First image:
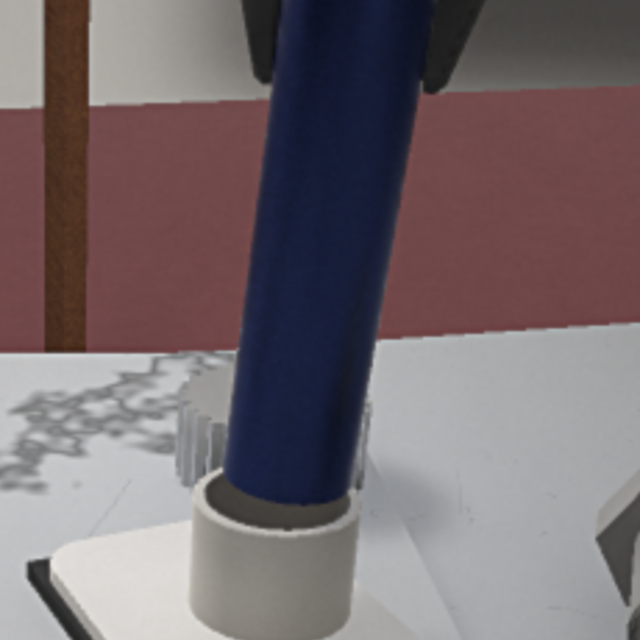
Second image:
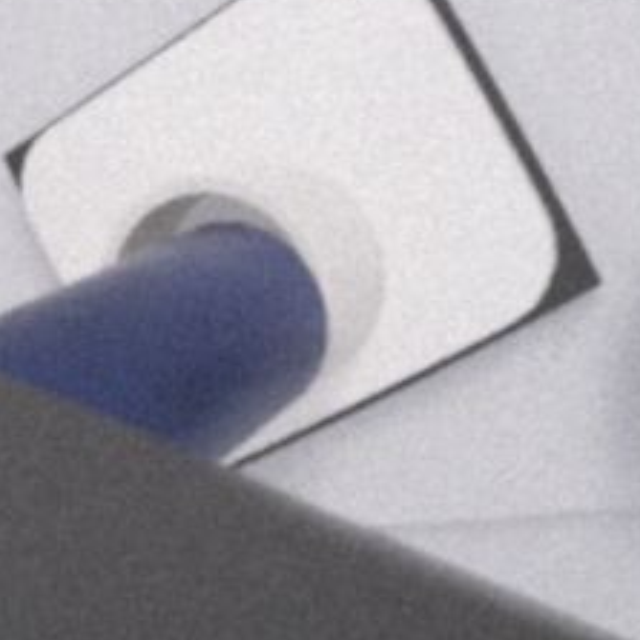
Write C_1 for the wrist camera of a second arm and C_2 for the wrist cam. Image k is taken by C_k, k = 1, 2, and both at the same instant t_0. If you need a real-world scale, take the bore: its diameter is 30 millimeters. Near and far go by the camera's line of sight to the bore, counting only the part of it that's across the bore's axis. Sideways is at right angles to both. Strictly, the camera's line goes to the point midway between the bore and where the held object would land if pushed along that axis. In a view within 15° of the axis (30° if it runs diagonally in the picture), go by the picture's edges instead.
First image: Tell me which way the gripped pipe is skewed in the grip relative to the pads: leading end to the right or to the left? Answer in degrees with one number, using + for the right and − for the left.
-4

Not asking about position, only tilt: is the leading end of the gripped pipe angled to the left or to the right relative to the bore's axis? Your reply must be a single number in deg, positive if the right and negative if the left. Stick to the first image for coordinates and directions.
-4

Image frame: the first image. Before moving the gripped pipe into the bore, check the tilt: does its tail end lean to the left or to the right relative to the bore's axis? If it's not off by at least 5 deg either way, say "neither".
neither

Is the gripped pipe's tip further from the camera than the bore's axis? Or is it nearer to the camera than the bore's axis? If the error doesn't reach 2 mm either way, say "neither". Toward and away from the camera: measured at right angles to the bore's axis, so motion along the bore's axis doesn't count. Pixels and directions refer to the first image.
Further

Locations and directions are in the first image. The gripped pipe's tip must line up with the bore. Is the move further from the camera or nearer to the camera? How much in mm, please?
Nearer, 5 mm
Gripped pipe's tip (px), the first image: (286, 474)
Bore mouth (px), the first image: (276, 496)
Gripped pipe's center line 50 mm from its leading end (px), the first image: (321, 242)
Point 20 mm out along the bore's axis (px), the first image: (283, 406)
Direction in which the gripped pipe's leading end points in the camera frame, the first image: [-0.07, 0.88, 0.46]
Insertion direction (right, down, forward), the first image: [0.00, 0.89, 0.45]
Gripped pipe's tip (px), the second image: (233, 321)
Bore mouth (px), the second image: (208, 303)
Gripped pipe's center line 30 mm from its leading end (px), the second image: (129, 384)
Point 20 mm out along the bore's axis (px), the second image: (143, 330)
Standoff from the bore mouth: 3 mm
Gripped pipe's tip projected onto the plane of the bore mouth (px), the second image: (241, 318)
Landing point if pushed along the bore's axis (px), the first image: (285, 486)
